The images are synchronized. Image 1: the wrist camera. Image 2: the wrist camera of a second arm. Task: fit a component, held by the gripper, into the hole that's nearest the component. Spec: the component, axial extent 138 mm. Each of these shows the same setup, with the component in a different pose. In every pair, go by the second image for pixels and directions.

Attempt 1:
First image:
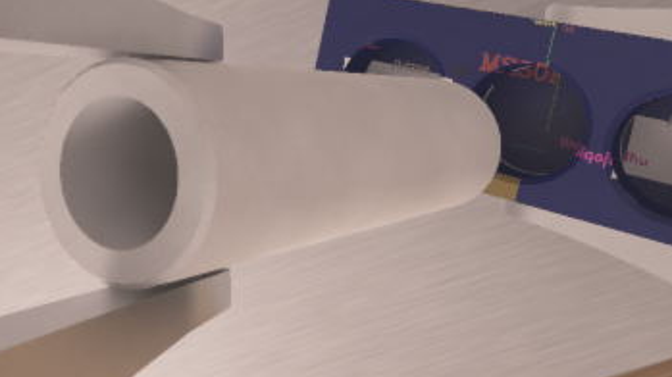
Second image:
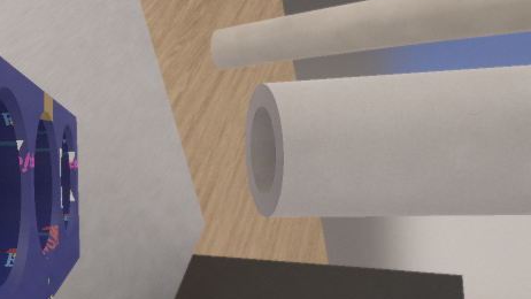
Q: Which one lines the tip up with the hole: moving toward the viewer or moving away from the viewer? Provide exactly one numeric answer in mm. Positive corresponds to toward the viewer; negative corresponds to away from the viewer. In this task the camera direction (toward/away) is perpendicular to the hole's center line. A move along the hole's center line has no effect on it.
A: +9.4
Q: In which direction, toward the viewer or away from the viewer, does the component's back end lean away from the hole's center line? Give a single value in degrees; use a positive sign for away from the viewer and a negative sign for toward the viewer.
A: +3
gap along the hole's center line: 56.8 mm

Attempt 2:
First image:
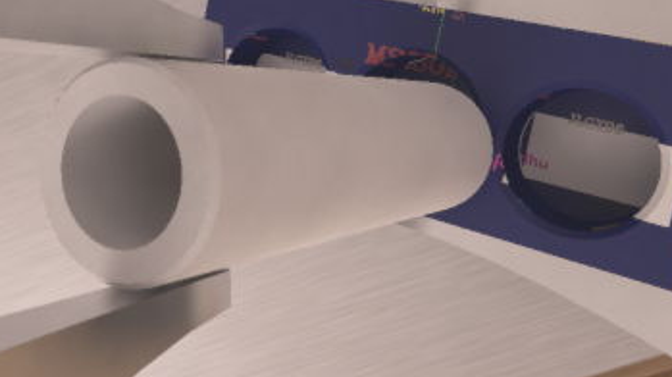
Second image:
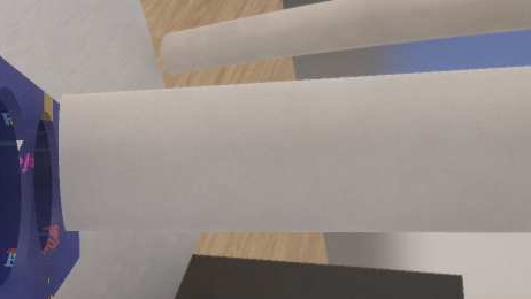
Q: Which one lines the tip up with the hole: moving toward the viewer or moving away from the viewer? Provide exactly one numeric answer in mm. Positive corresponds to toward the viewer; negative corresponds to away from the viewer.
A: -8.5
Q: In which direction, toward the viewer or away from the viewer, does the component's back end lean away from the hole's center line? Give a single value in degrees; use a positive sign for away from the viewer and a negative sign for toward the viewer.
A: +3
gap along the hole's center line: 6.2 mm
